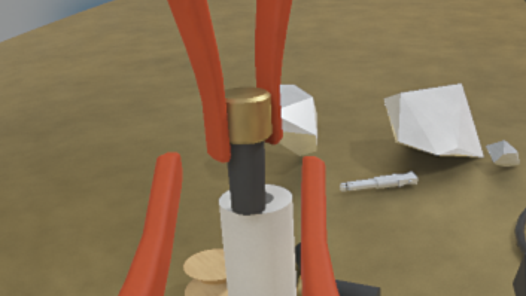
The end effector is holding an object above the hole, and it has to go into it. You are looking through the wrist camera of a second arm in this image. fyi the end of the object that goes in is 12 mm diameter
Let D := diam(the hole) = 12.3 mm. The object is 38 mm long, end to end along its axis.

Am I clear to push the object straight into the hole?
No. Move the object 2.5 mm right and 9.7 mm farther from the camera. Then slide it straight in.
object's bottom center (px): (248, 208)
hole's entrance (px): (255, 198)
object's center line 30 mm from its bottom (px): (243, 117)
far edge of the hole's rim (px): (255, 191)
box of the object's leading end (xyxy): [231, 201, 265, 215]
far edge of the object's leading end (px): (248, 201)
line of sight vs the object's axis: 66 degrees
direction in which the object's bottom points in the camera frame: [0.03, 0.92, 0.39]
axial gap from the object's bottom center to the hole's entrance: 1.2 mm
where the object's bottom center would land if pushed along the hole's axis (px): (248, 211)
